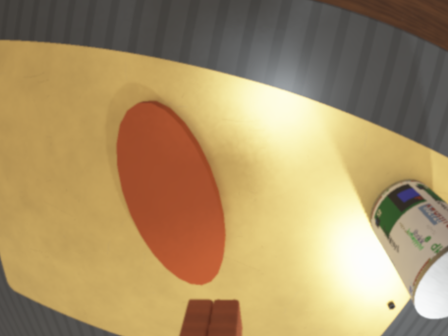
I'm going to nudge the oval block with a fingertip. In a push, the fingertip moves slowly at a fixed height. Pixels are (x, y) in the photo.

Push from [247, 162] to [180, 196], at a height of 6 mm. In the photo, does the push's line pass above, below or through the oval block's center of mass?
Through it

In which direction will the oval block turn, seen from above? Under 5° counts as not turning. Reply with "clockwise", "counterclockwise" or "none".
none
